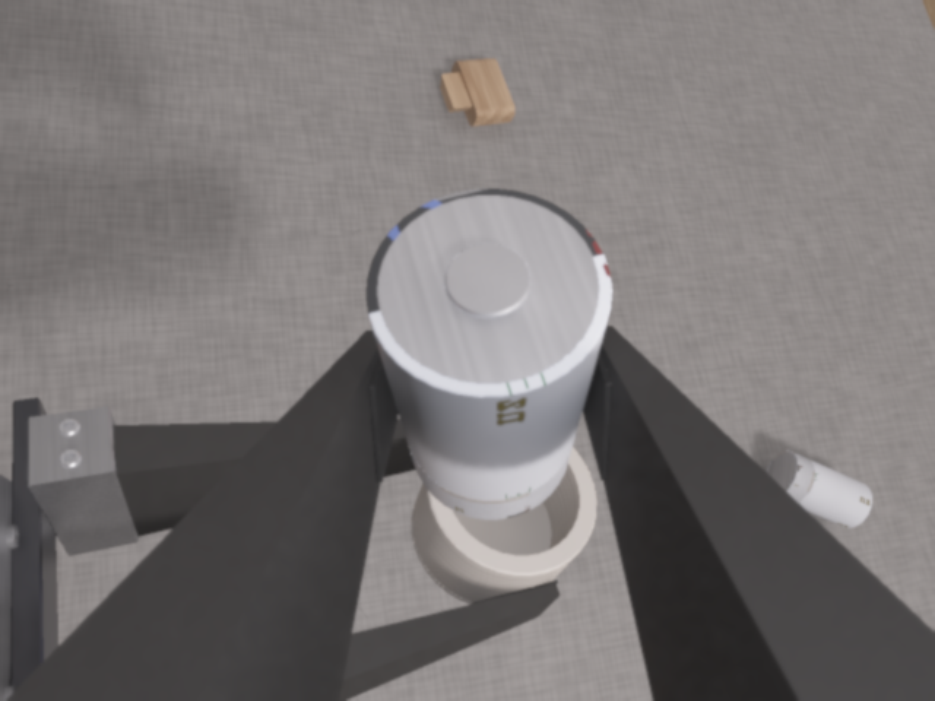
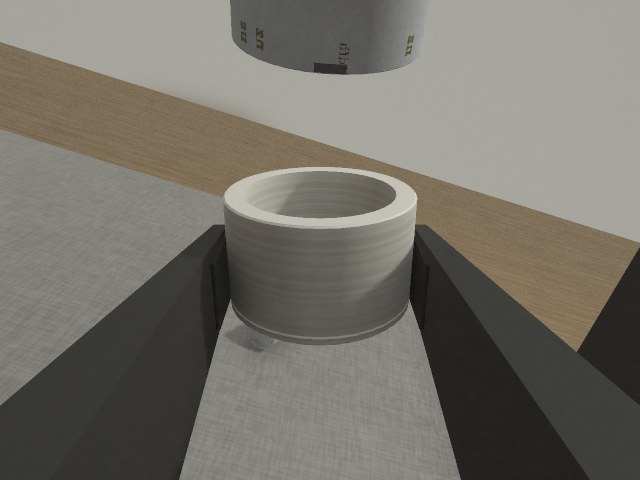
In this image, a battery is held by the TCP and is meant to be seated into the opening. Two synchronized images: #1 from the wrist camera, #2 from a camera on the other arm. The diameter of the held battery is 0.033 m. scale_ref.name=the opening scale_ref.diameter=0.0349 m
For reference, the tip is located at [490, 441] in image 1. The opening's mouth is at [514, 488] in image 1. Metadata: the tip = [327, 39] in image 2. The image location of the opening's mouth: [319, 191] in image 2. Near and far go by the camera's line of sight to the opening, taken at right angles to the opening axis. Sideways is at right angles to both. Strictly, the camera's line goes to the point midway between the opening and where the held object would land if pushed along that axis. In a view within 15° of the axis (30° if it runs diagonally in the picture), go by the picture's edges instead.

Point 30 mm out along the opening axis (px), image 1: [550, 430]
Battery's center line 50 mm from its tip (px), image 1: [488, 323]
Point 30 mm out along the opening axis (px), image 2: [319, 52]
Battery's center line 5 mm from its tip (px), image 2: [329, 9]
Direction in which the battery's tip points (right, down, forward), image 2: [-0.07, 0.77, 0.64]
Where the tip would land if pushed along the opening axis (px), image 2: [326, 214]
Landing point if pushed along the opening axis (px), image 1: [458, 505]

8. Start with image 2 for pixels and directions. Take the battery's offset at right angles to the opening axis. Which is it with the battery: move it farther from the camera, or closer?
Move it farther from the camera, 15.5 mm.

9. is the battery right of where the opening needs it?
yes

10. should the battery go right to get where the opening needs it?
no

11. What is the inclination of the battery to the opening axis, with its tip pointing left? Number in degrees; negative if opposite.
4

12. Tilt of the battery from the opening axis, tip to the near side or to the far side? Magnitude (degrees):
Far side, 16°

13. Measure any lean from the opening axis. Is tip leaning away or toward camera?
away
